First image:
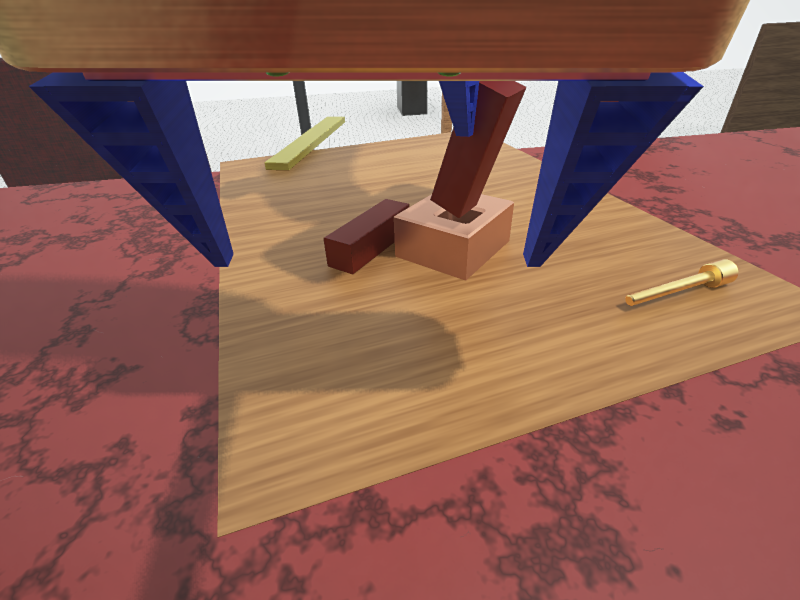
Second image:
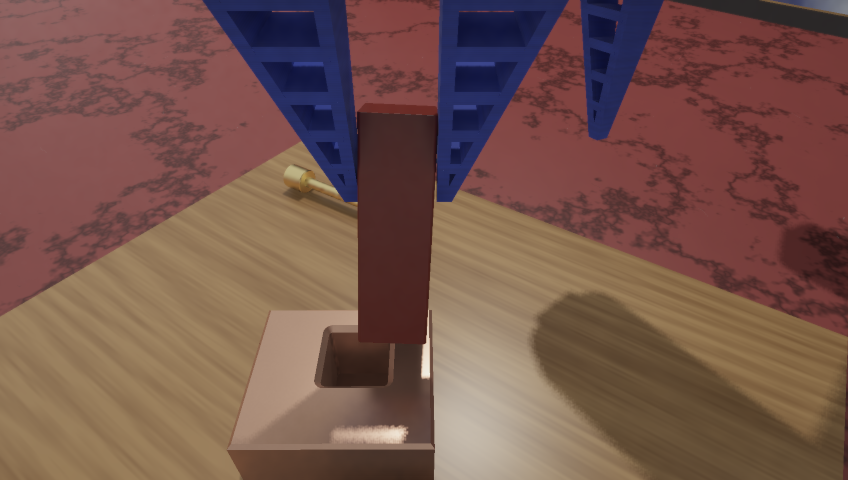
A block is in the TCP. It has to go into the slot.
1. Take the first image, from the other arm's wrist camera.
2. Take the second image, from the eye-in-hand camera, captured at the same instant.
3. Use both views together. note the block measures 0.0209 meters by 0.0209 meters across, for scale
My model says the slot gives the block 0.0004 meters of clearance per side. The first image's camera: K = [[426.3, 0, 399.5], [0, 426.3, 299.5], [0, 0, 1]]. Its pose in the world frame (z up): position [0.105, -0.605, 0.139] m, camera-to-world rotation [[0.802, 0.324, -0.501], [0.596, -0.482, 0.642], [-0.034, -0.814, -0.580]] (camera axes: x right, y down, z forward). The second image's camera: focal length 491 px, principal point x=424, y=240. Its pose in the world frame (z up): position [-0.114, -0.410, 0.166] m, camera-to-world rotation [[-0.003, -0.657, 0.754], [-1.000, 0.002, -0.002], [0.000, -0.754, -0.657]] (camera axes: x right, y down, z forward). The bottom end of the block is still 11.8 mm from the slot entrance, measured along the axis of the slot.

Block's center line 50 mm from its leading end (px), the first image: x=484, y=120
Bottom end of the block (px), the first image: x=453, y=202

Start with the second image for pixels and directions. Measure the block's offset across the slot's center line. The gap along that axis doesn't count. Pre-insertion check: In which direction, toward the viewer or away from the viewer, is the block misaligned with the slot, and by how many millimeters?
Away from the viewer, 0.8 mm

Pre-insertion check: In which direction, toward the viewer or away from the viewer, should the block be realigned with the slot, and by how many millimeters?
Toward the viewer, 0.8 mm
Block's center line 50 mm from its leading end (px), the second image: x=397, y=174
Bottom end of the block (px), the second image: x=393, y=325

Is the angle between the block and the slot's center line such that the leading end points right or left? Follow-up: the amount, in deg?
Left, 6 deg

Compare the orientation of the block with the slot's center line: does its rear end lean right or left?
Right
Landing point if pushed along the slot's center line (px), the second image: x=395, y=347

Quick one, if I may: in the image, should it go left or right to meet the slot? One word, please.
left
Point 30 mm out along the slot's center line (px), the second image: x=347, y=293
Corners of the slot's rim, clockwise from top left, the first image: x=435, y=214, x=453, y=202, x=483, y=210, x=466, y=222

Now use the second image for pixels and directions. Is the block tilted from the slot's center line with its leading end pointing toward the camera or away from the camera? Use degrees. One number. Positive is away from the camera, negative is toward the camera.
-19
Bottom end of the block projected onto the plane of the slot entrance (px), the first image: x=452, y=220
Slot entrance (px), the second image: x=356, y=354
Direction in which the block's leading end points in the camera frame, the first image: [-0.21, 0.64, 0.74]

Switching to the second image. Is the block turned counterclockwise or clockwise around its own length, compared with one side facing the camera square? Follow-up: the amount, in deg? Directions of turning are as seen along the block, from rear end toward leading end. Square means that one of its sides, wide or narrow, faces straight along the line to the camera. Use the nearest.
Clockwise, 2 deg
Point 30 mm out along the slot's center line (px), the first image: x=462, y=163
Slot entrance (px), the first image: x=459, y=212
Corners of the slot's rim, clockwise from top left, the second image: x=328, y=329, x=390, y=328, x=387, y=382, x=319, y=383

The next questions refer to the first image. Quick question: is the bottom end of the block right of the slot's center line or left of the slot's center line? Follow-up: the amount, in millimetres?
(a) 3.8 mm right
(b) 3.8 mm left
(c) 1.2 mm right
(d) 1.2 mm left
b

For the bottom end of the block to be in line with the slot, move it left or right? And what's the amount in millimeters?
Right, 3.8 mm
